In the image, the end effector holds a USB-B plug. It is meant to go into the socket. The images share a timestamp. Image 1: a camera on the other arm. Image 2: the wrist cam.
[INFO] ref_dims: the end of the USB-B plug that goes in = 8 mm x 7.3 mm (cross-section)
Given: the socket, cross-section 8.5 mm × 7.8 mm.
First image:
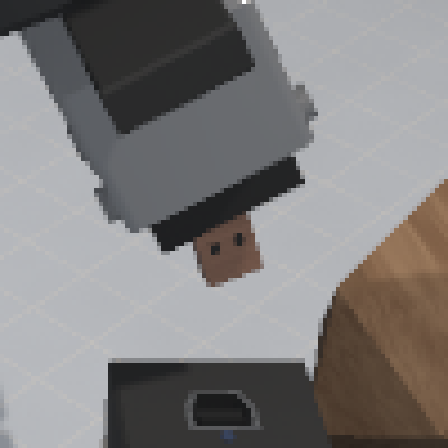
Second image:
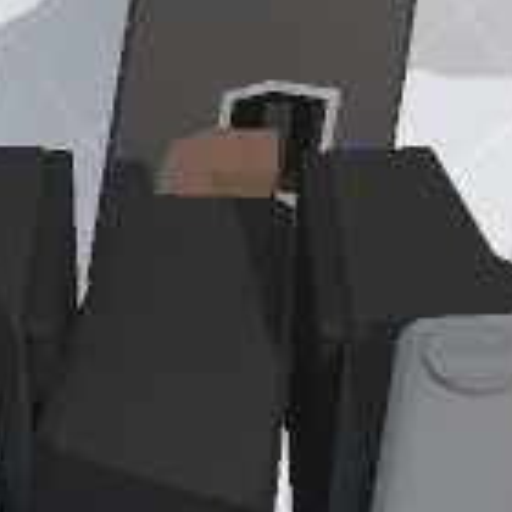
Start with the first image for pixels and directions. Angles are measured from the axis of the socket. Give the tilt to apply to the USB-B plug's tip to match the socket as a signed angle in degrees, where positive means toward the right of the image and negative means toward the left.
-19°
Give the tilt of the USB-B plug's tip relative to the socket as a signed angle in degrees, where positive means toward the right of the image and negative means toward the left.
+19°
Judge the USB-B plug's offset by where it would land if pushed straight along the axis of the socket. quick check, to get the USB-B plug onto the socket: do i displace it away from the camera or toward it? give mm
toward the camera, 3.8 mm
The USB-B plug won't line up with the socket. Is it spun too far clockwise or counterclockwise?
It's spun 8° too far counterclockwise.
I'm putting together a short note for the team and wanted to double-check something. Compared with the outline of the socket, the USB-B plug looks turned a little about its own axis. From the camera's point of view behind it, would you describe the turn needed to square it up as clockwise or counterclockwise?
Clockwise
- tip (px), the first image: (229, 267)
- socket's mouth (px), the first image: (220, 410)
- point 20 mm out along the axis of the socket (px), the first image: (232, 289)
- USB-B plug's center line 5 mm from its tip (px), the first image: (220, 237)
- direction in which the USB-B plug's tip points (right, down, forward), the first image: [0.29, 0.83, 0.48]
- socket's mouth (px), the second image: (274, 141)
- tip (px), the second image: (224, 178)
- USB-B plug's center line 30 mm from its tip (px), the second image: (168, 443)
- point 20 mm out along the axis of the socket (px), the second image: (279, 183)
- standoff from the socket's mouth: 21.3 mm
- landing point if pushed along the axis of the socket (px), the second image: (227, 134)
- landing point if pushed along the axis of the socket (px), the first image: (217, 394)
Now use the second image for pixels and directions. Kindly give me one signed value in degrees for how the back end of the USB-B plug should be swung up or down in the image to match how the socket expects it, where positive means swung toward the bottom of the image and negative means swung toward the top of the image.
-18°
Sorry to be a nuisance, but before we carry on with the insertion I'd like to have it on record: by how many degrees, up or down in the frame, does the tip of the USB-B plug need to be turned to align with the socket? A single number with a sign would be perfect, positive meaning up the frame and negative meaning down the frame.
-18°
